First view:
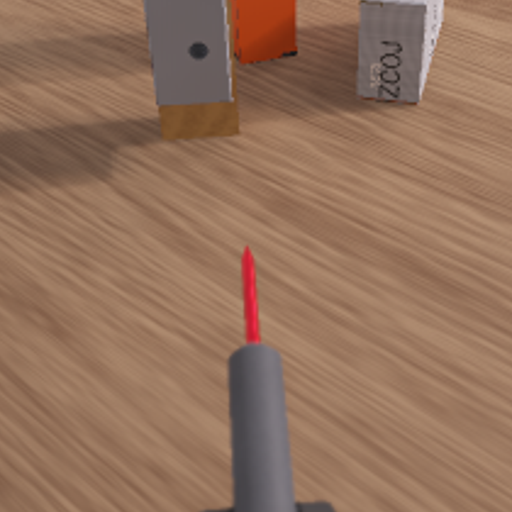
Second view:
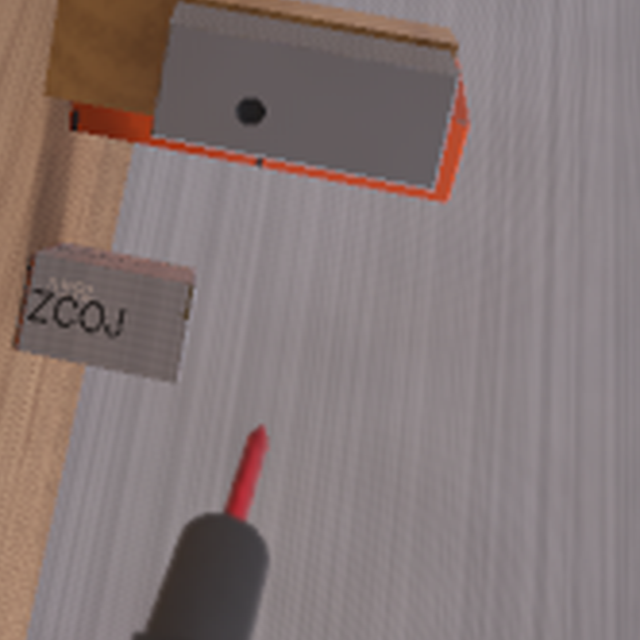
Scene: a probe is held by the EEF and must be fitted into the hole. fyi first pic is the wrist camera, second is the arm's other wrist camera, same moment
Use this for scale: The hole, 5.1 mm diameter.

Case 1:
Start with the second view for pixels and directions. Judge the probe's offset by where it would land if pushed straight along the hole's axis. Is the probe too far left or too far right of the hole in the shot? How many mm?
Right, 4.2 mm
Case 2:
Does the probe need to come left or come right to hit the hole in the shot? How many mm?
Left, 4.2 mm
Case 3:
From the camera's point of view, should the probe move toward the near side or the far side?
Toward the near side.
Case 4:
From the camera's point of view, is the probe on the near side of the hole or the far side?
The far side.
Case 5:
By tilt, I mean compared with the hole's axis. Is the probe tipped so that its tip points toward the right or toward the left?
Its tip points toward the right.
